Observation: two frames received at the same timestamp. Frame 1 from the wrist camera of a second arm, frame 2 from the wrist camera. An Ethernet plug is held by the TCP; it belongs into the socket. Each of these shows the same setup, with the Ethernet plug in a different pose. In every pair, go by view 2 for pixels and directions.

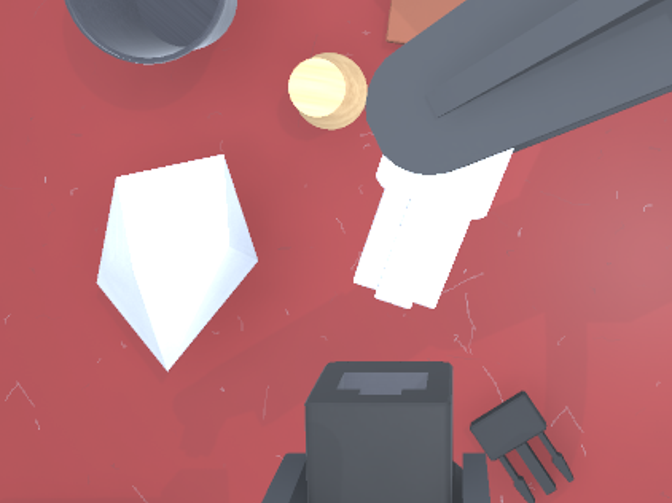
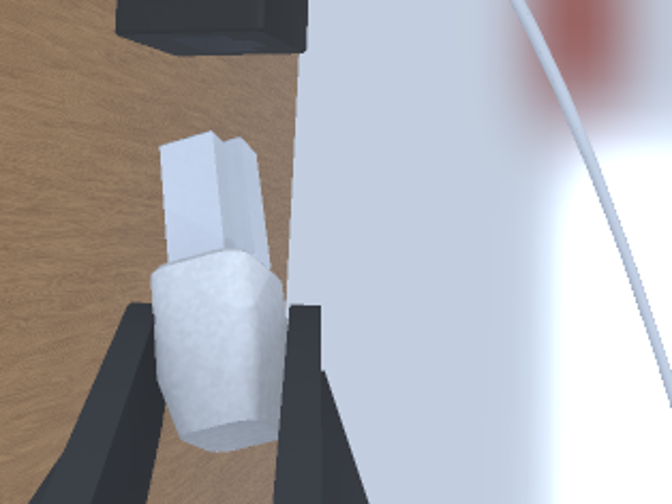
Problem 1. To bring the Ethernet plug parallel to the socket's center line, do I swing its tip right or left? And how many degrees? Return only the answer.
7 degrees right

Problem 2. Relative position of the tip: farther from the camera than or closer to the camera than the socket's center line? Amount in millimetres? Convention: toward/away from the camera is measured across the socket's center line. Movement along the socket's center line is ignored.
1.7 mm closer

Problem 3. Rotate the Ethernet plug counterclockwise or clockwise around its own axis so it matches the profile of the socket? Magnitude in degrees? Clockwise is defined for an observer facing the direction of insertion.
2 degrees clockwise

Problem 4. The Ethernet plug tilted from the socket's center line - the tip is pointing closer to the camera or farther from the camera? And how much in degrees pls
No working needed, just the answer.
25 degrees farther

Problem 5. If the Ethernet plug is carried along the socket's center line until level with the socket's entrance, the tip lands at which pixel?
(209, 42)

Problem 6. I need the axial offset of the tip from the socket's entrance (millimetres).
13.8

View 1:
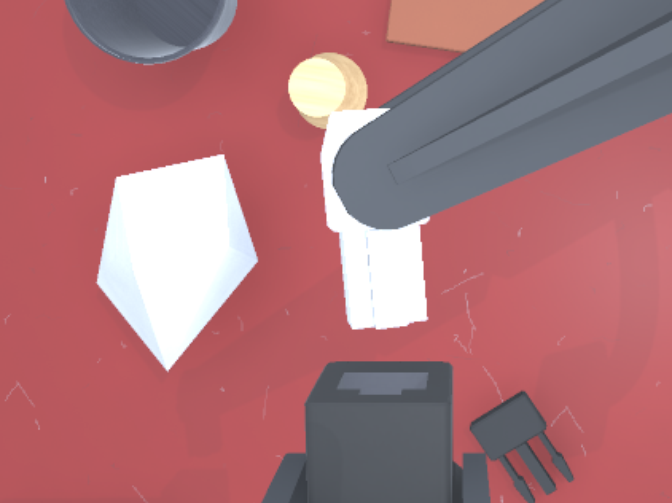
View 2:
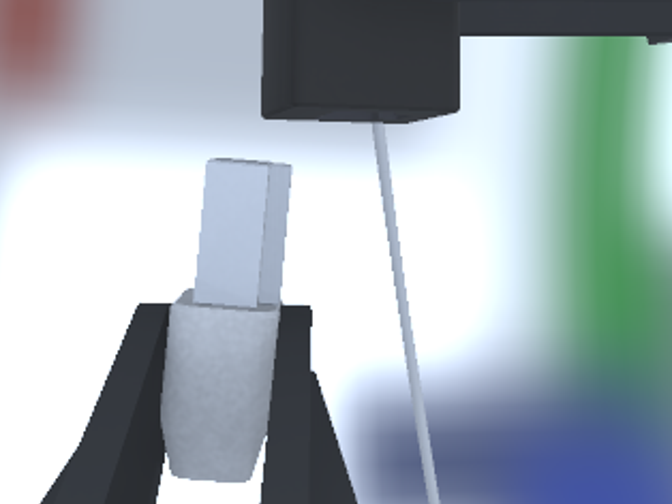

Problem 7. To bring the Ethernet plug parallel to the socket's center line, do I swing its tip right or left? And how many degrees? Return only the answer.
4 degrees left

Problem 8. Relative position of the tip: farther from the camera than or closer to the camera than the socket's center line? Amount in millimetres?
2.2 mm closer

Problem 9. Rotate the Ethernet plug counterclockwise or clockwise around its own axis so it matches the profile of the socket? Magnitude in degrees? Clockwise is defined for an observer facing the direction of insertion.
14 degrees clockwise

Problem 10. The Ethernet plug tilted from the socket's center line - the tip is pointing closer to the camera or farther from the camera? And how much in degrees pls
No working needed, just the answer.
4 degrees closer

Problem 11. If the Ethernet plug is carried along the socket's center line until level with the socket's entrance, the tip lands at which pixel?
(243, 112)

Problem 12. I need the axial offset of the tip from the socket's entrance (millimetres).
5.3

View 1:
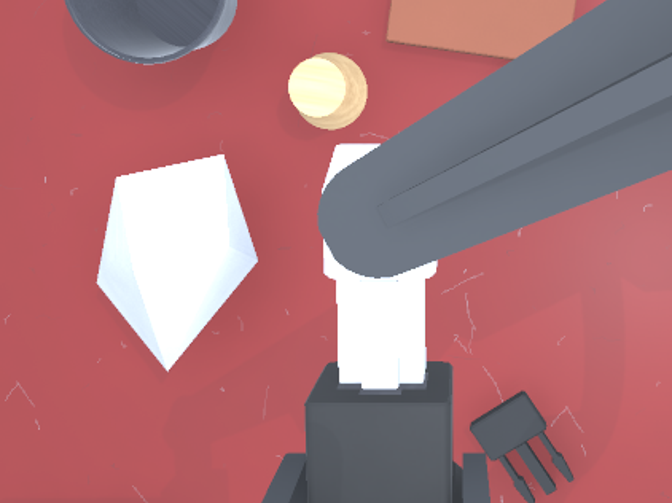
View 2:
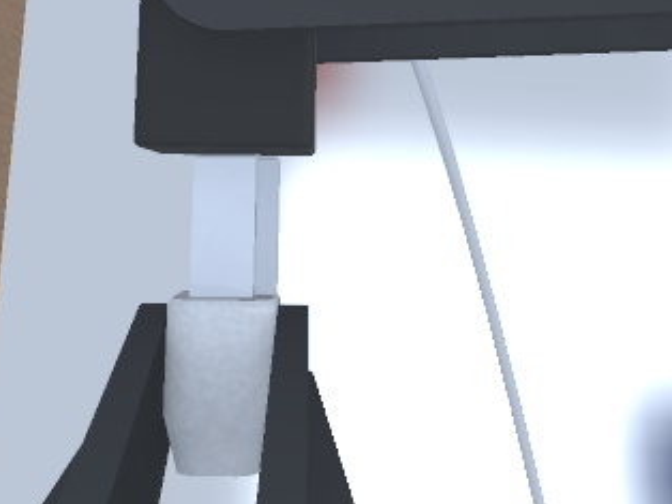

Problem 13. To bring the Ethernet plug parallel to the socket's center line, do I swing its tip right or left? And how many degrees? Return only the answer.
0 degrees

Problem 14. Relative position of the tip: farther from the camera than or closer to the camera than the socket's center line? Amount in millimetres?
0.0 mm

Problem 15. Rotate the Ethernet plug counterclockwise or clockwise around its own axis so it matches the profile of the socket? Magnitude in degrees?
0 degrees

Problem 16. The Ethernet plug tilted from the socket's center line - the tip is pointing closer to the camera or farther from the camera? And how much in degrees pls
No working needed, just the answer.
0 degrees

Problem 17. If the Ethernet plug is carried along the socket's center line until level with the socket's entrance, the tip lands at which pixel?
(230, 151)

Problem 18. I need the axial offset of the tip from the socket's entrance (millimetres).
0.6
